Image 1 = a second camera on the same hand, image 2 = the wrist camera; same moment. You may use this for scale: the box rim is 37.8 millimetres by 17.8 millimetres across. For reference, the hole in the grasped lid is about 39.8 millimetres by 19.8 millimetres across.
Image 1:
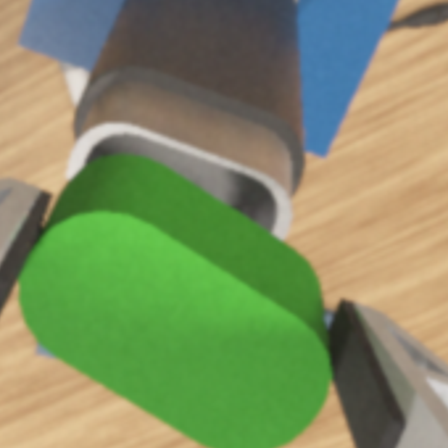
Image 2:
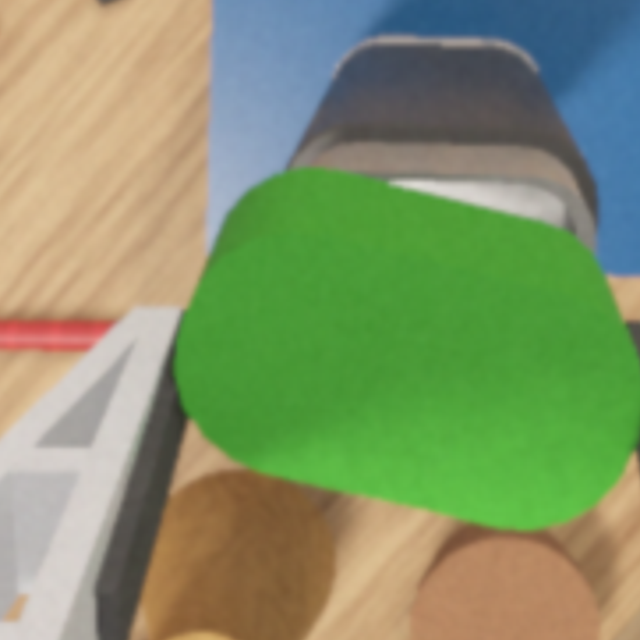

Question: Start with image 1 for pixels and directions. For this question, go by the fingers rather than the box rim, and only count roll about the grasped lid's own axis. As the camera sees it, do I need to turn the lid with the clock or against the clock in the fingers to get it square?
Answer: against

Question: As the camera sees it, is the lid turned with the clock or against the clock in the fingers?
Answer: with

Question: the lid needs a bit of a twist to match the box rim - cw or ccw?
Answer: ccw

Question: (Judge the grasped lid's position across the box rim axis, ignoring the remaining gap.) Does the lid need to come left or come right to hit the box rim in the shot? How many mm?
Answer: Left, 2.9 mm

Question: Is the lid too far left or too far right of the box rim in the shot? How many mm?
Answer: Right, 2.9 mm

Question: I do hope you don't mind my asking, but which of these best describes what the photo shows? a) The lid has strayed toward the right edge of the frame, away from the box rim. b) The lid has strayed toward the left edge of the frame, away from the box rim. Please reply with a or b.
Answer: a

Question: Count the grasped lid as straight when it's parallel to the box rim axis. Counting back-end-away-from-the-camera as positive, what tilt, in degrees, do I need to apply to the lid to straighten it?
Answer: 5 degrees

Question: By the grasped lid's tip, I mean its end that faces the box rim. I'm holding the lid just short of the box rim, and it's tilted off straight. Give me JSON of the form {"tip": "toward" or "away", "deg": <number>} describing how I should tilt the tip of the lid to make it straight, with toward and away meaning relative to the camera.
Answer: {"tip": "toward", "deg": 5}

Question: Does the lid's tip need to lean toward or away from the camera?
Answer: It needs to lean toward the camera.
